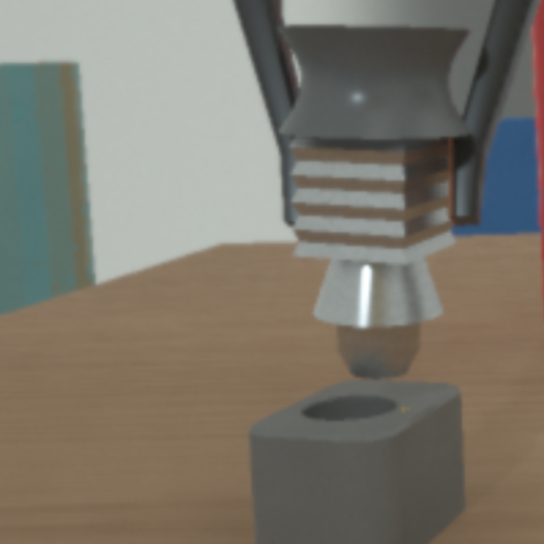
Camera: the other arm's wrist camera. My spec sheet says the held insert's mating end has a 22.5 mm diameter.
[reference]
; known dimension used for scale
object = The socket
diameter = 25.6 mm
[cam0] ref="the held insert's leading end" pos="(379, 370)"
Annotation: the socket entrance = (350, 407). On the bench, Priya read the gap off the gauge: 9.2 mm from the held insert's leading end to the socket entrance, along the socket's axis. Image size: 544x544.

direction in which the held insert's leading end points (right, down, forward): [-0.02, 0.99, 0.16]
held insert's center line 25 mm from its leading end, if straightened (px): (374, 280)
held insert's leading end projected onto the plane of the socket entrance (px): (380, 403)
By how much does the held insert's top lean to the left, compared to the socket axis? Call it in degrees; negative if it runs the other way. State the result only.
-2
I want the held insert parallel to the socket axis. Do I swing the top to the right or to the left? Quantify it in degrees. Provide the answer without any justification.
2° left
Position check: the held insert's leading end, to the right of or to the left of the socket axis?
right
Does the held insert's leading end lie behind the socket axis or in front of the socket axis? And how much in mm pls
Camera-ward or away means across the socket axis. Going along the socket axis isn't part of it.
Can't tell exactly from this view: probably between 2 mm in front and 11 mm behind. A closer look or another angle would help.
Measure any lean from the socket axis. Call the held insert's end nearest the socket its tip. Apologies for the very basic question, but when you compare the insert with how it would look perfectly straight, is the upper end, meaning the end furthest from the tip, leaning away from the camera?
No
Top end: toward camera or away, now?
toward
